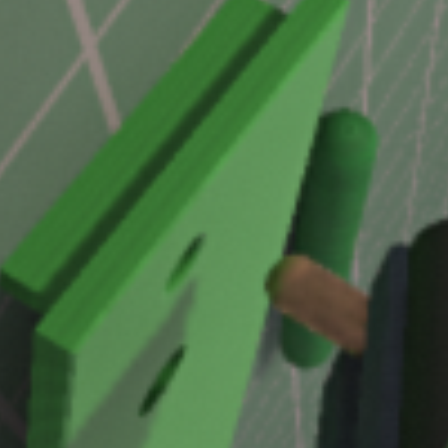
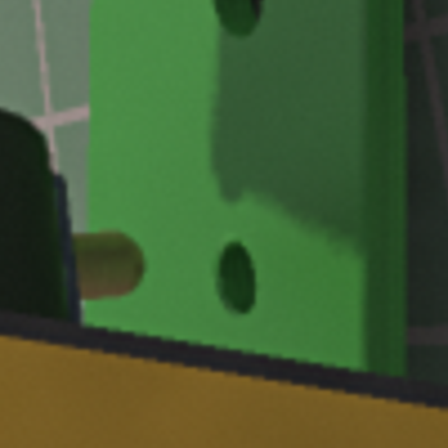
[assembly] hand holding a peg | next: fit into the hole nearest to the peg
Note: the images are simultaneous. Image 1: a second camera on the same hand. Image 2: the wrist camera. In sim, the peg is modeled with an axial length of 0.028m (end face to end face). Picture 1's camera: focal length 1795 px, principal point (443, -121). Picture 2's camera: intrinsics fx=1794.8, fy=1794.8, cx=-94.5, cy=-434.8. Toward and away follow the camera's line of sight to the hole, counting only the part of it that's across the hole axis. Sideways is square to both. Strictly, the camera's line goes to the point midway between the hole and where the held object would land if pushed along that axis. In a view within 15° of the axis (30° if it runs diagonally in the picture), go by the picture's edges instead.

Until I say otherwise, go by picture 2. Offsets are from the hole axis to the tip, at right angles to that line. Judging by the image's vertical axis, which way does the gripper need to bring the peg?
Down
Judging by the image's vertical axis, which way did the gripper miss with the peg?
Up
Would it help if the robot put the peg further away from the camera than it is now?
No
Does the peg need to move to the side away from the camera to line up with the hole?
No
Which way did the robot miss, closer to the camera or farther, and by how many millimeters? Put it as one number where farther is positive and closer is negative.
+3.8 mm
